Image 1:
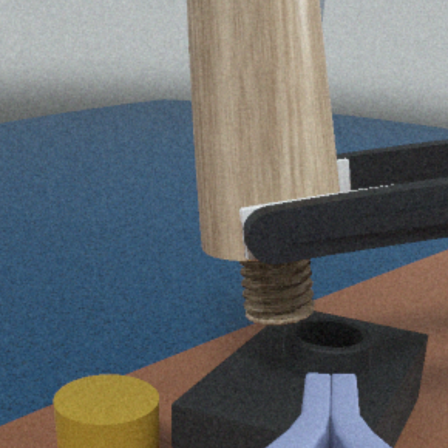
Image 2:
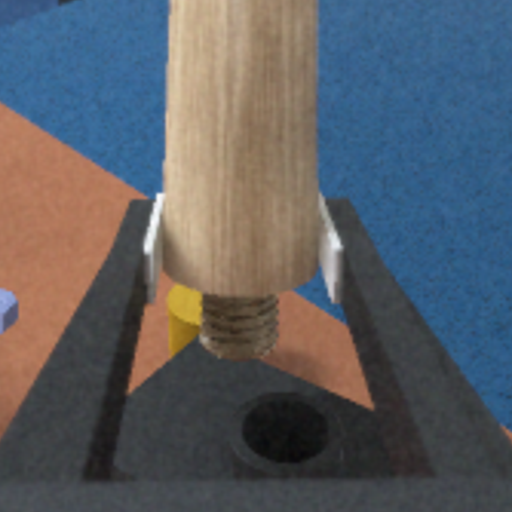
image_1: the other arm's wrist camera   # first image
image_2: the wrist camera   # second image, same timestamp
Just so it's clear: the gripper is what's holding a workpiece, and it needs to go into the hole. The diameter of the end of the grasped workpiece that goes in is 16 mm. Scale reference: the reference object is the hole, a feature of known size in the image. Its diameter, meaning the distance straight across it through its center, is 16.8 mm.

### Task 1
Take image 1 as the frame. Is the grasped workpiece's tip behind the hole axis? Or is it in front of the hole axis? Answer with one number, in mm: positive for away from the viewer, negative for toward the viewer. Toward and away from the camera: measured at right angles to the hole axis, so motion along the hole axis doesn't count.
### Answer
-12.7
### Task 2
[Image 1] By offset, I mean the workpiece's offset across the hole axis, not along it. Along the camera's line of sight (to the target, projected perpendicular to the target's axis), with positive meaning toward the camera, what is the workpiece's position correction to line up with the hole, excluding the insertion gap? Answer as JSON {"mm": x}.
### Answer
{"mm": -12.7}
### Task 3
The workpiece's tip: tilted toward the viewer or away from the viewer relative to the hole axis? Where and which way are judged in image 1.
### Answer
away
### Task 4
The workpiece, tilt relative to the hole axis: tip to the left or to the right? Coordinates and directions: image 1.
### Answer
right
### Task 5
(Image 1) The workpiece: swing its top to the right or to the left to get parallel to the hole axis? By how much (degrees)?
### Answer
right, 9 degrees
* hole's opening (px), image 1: (329, 333)
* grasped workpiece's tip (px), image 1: (279, 312)
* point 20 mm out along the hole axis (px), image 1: (337, 254)
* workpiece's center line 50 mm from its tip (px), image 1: (259, 85)
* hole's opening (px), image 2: (285, 429)
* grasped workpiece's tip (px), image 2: (239, 341)
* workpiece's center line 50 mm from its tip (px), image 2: (242, 98)
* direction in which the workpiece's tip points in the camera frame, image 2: [-0.01, 0.96, 0.27]
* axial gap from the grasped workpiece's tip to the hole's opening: 9.1 mm
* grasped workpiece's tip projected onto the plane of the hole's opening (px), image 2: (239, 377)
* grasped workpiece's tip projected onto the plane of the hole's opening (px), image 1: (277, 349)
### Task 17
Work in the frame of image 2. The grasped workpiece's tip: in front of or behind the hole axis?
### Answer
behind
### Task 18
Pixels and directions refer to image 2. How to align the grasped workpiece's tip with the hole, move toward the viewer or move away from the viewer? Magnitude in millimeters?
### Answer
toward, 14.6 mm
